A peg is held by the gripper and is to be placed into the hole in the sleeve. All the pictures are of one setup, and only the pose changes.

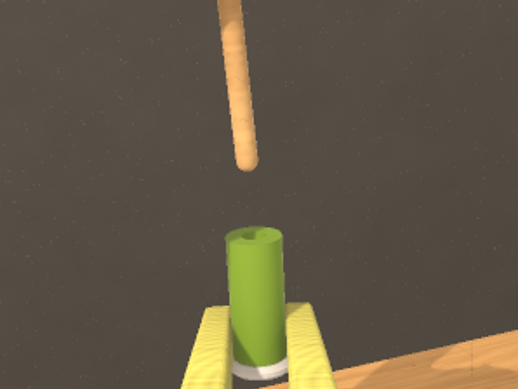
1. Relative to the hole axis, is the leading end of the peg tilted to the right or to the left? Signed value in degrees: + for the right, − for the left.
3

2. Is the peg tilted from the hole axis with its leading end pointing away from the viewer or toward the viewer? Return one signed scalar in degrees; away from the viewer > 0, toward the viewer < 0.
1
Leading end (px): (248, 170)
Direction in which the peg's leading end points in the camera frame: [0.10, 0.92, 0.37]

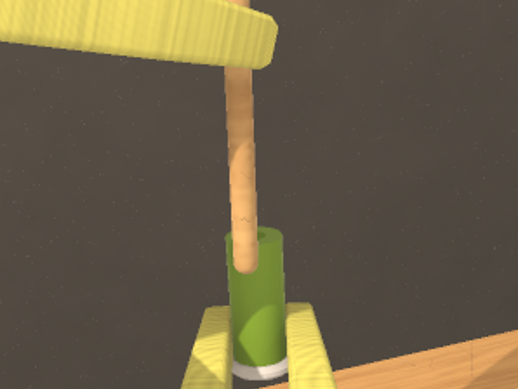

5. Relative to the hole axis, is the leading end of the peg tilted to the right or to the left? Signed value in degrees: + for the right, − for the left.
-1

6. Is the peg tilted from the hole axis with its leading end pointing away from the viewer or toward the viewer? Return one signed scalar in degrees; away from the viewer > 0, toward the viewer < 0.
3
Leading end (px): (246, 272)
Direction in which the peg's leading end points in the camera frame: [0.03, 0.92, 0.40]

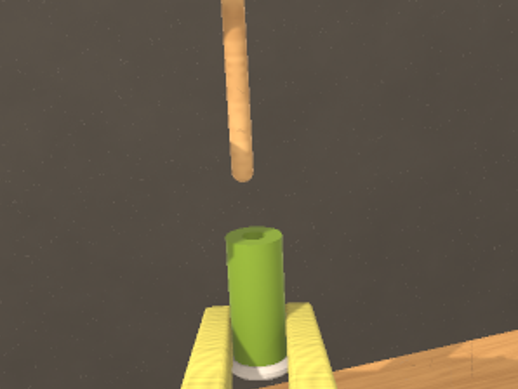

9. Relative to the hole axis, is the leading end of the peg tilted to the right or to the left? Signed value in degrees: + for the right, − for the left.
0

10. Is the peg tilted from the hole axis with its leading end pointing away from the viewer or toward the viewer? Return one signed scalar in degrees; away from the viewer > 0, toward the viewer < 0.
0
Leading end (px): (243, 181)
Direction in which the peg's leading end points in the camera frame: [0.05, 0.93, 0.35]

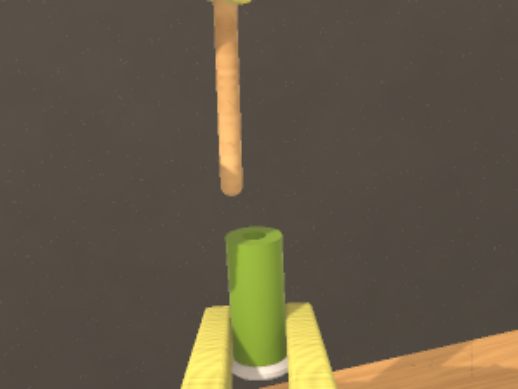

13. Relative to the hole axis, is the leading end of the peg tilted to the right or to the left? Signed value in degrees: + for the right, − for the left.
-1

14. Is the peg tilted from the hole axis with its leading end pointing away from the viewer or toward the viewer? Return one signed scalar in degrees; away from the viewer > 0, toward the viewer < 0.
-1
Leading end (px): (231, 195)
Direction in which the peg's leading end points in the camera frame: [0.02, 0.94, 0.34]

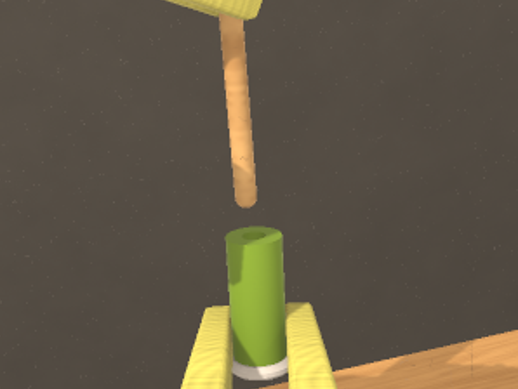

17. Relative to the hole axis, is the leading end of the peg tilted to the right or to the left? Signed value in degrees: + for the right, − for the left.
1

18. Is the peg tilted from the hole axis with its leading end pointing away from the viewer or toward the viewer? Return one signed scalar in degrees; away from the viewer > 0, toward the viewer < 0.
2
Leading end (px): (246, 207)
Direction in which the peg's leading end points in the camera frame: [0.07, 0.92, 0.39]

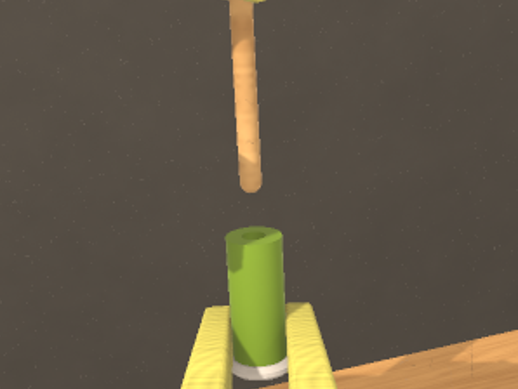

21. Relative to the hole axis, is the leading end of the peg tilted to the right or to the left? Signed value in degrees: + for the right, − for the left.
0

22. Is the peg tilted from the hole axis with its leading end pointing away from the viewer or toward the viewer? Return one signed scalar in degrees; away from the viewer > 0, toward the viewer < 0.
0
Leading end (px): (251, 192)
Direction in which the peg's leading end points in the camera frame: [0.05, 0.93, 0.35]

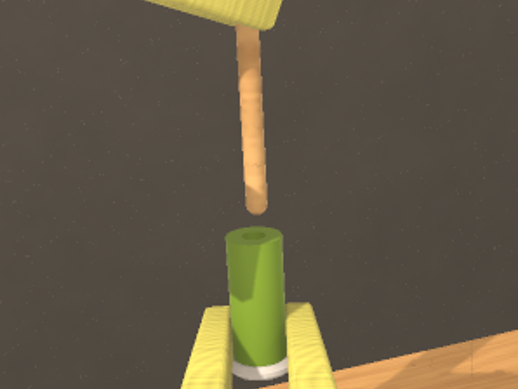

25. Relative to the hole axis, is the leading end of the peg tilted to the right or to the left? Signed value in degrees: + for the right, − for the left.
0

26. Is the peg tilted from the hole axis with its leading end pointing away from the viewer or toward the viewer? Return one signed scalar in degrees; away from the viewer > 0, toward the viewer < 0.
0
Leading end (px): (257, 214)
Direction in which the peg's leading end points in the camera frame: [0.05, 0.93, 0.35]
